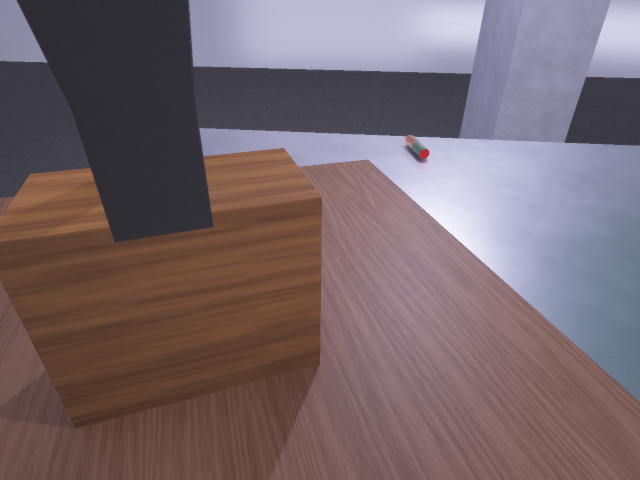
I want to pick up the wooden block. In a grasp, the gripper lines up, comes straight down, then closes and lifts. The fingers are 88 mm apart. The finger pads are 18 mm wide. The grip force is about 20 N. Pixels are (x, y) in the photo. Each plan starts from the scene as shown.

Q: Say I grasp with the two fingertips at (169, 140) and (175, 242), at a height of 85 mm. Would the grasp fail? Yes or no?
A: Yes

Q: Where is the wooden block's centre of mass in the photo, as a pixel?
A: (187, 277)

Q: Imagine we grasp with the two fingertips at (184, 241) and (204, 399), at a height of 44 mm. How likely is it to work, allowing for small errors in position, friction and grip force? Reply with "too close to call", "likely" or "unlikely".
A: too close to call
